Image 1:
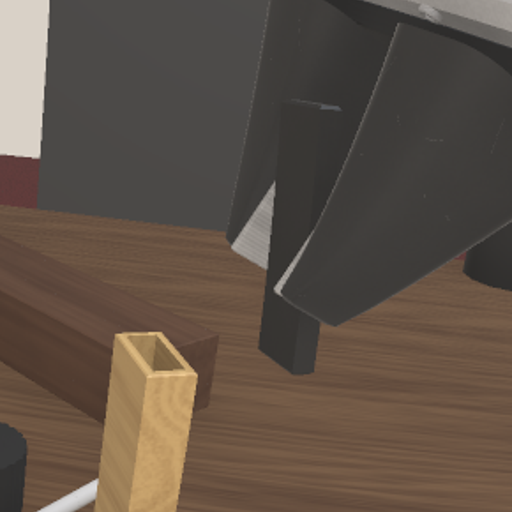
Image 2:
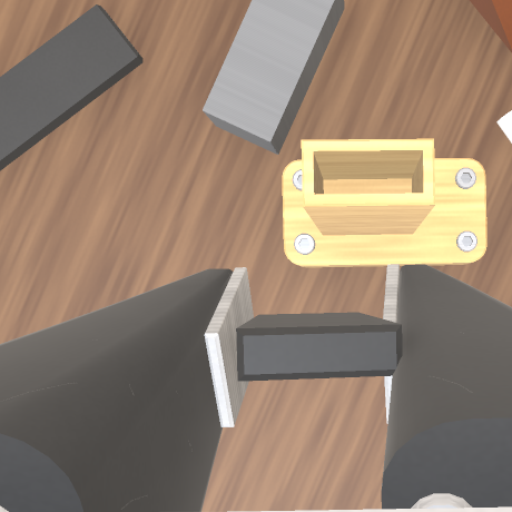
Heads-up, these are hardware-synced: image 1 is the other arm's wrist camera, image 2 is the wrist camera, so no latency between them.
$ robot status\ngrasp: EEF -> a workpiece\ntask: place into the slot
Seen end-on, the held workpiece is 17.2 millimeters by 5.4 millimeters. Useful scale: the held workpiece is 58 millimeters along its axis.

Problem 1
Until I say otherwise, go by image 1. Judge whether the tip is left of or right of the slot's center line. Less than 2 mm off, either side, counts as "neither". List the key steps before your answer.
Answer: Tip at (284, 363), slot at (154, 352)
Gap along the axis ≈ 0.9 mm
Pushed straight in, it lands at (284, 366)
Its miss has a component of 130.0 px right
Scale that way ≈ 4.43 px/mm
Offset = 130.0 / 4.43 = 29.3 mm
Answer: Right
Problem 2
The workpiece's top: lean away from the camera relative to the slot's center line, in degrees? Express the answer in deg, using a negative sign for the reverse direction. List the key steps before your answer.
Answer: Tip at (284, 363)
50 mm back along its center line: (308, 139)
If it were straight, that would be at (318, 142)
The difference has a component of 3.5 px away from the camera
At about 0.84 px/mm, that's 3.5 / 0.84 = 4.2 mm
Its top leans asin(4.2 / 50) = 5° that way, so its tip points towards the camera
Answer: +5
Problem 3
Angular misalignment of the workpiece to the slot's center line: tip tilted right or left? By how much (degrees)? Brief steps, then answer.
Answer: Tip at (284, 363)
50 mm back along its center line: (308, 139)
If it were straight, that would be at (318, 142)
The difference has a component of 8.4 px left
At about 4.66 px/mm, that's 8.4 / 4.66 = 1.8 mm
Its top leans asin(1.8 / 50) = 2° that way, so its tip points right
Answer: Right, 2°
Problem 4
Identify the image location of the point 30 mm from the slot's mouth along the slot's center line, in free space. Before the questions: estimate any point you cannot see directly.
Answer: (170, 223)
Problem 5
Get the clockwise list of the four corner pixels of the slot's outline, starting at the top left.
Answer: (126, 335), (156, 334), (185, 369), (153, 371)
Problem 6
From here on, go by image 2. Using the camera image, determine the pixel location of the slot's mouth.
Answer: (368, 172)
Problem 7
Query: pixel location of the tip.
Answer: (309, 328)
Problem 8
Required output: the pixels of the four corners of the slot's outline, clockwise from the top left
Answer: (313, 151), (422, 150), (423, 193), (314, 194)
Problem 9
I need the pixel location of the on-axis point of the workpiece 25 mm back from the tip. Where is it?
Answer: (313, 336)
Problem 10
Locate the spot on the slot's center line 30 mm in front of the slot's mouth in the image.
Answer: (369, 138)
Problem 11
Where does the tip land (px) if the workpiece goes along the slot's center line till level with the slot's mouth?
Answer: (309, 328)
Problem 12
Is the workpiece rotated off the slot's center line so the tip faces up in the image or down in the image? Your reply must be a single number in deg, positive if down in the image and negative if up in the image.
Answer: 0
